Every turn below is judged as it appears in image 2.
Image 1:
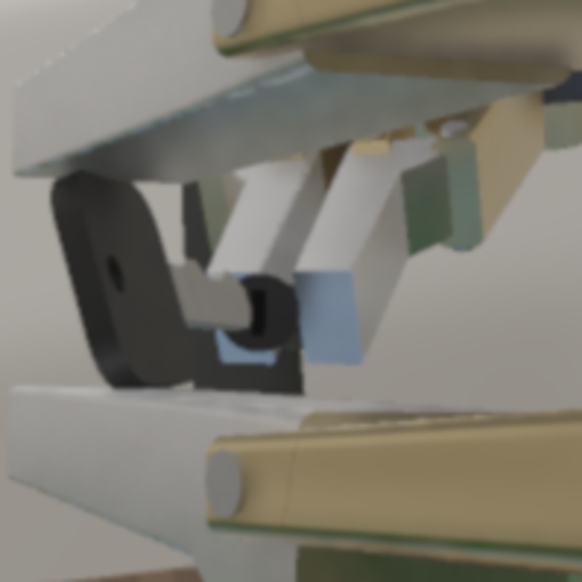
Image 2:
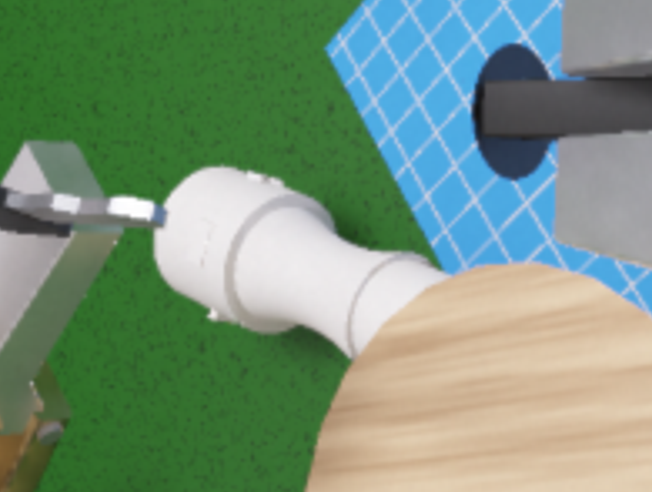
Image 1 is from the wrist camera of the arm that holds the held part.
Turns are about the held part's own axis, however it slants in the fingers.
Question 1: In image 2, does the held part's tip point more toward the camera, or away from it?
toward

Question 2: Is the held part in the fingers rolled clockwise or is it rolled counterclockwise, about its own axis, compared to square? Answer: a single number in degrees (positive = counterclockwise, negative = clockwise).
-16.7
